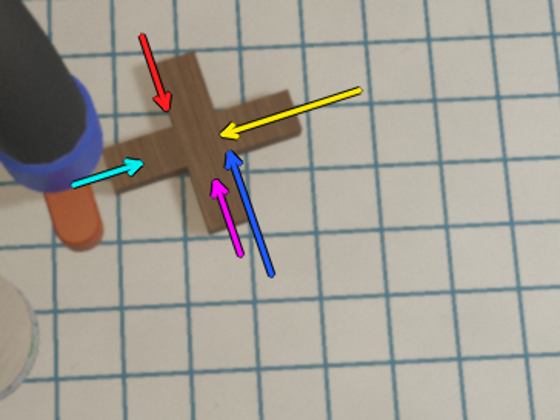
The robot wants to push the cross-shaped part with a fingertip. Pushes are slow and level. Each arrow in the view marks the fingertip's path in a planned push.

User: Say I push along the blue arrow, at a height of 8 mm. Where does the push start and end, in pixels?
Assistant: From [271, 274] to [229, 153]

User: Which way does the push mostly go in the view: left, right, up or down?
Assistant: up

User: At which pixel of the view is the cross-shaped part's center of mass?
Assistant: [201, 142]

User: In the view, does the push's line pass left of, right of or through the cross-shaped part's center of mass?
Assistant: Right of it

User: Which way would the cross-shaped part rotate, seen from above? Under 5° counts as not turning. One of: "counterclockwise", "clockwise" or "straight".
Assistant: counterclockwise
